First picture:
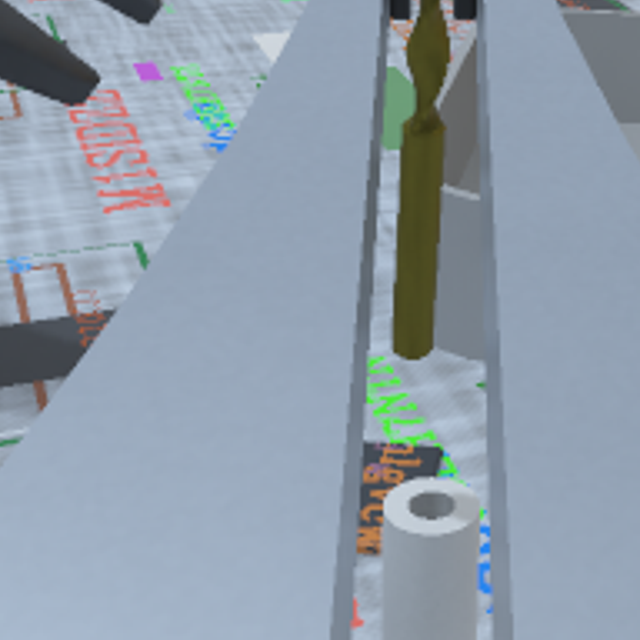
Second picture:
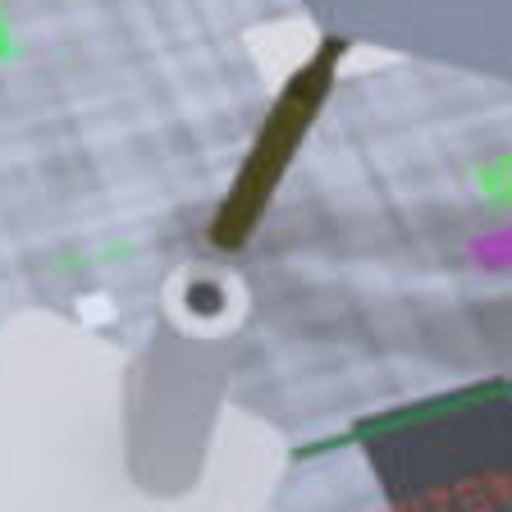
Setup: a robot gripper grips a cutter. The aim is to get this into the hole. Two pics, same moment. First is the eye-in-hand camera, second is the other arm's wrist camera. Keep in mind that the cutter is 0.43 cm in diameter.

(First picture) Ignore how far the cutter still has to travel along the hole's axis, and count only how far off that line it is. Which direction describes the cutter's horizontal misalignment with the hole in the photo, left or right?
Left
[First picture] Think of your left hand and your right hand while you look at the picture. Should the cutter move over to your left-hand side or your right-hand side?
It should move over to the right-hand side.
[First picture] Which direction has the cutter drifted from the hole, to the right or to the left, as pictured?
It has drifted to the left.
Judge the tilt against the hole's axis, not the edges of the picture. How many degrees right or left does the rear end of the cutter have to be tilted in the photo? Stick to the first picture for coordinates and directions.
2° left.
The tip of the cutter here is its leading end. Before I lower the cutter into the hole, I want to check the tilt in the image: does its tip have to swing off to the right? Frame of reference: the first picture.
Yes
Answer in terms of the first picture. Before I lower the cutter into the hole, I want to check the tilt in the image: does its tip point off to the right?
No
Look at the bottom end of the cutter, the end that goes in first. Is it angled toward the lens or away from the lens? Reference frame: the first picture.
away
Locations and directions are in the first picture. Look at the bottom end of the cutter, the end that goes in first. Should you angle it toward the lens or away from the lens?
toward
